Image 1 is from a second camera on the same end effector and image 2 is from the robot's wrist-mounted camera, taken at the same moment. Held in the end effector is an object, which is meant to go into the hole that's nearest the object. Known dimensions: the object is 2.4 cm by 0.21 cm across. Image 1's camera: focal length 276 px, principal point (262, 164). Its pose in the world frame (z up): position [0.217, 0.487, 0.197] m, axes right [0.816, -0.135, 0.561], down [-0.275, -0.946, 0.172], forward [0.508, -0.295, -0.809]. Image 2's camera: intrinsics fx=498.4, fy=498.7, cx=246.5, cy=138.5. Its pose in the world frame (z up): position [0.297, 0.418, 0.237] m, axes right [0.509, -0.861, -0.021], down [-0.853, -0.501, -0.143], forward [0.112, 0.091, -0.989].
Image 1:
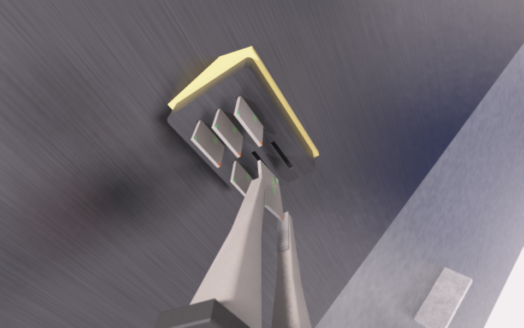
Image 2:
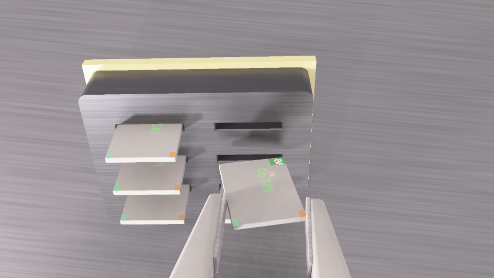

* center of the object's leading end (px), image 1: (268, 170)
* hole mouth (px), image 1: (263, 164)
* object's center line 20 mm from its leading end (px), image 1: (271, 195)
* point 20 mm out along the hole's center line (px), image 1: (262, 185)
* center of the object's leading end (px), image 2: (251, 162)
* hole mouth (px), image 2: (249, 158)
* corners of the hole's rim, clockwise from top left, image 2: (217, 155), (281, 154), (281, 160), (218, 161)
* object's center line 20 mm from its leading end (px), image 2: (262, 198)
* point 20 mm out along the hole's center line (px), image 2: (249, 193)
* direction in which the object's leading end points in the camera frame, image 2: [-0.18, -0.57, 0.80]
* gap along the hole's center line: 7.7 mm
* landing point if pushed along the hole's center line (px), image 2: (251, 149)
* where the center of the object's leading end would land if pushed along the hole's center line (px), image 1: (268, 163)
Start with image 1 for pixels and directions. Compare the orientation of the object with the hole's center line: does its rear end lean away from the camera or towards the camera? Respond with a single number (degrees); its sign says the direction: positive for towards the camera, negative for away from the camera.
-9
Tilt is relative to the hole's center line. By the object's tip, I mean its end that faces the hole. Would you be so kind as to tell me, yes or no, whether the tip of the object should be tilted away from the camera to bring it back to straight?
Yes
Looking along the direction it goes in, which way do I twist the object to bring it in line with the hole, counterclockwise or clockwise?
Twist it 2° counterclockwise.
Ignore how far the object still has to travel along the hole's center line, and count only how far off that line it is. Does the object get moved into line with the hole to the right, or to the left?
left
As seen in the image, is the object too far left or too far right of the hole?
Too far right
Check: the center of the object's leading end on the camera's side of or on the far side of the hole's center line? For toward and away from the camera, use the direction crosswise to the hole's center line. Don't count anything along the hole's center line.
camera's side
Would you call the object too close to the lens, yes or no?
Yes
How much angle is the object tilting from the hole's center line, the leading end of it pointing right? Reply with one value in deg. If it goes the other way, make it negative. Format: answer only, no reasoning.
-6
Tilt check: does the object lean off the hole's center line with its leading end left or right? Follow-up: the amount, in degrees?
6 deg left
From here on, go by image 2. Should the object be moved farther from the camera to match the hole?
Yes
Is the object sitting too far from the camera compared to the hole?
No
